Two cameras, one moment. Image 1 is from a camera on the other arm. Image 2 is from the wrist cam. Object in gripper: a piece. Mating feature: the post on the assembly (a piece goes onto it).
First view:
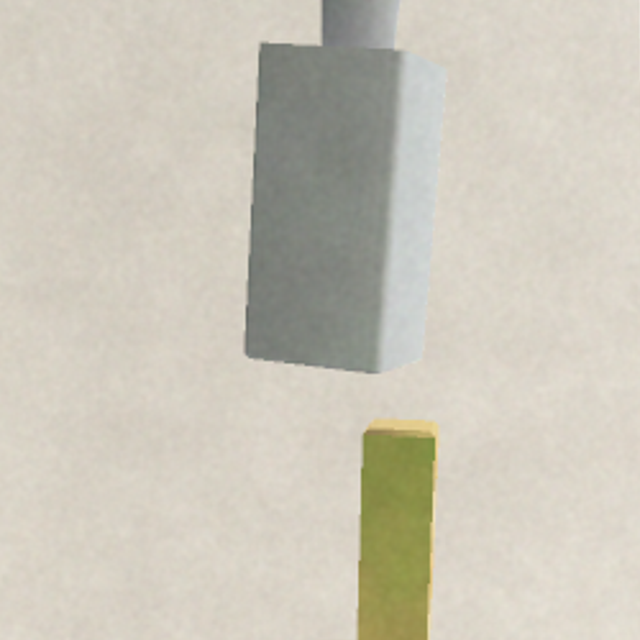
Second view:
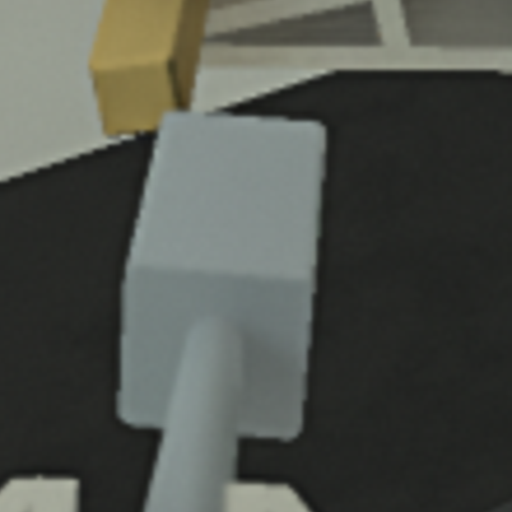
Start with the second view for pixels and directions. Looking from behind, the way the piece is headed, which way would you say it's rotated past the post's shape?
Clockwise.
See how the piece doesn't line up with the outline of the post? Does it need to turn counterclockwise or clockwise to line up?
counterclockwise
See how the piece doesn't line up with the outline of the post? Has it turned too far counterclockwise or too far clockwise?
clockwise
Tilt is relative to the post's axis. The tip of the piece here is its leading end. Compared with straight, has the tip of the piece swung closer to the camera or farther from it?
farther
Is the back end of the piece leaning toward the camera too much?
Yes
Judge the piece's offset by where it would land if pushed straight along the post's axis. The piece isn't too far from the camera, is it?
Yes, it is.
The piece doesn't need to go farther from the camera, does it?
No, it doesn't.
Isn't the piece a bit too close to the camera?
No
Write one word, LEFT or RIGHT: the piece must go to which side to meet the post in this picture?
LEFT
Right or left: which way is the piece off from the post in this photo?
It's off to the right.
